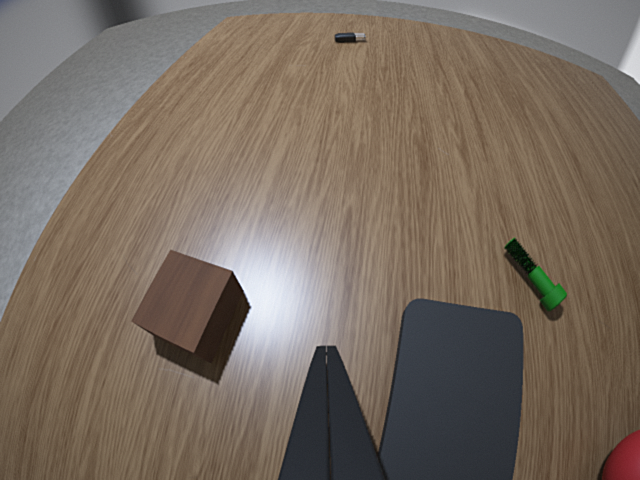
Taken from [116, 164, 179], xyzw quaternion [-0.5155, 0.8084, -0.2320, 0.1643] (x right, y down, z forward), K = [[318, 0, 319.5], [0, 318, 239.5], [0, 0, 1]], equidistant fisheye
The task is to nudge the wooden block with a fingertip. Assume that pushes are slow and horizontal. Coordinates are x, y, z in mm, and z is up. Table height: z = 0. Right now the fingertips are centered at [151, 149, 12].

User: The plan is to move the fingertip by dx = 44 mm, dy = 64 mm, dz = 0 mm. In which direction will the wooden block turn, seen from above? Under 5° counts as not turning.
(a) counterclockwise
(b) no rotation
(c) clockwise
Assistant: c
